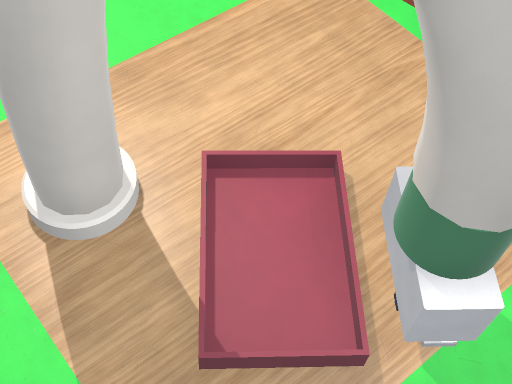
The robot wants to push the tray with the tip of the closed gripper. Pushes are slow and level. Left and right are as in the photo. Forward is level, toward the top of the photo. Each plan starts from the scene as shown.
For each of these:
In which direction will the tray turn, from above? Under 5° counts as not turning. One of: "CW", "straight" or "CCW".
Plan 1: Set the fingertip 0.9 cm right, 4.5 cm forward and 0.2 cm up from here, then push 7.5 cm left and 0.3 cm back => straight
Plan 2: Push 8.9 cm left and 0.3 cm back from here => CW
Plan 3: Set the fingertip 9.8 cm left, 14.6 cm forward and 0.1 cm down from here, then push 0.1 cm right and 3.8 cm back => straight
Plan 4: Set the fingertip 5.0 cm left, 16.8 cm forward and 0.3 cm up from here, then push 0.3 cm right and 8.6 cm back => CW
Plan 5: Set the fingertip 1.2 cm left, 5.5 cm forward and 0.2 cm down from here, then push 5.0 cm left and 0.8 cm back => straight
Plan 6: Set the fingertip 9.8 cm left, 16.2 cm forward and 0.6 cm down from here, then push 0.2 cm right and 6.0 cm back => straight
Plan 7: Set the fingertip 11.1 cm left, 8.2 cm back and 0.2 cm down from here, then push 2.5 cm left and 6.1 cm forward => CW
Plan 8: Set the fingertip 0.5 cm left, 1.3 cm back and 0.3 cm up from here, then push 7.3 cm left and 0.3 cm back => CW
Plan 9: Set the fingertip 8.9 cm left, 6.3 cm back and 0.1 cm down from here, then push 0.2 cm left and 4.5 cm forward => straight
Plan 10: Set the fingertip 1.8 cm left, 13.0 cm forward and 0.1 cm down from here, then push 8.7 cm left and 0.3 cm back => CCW
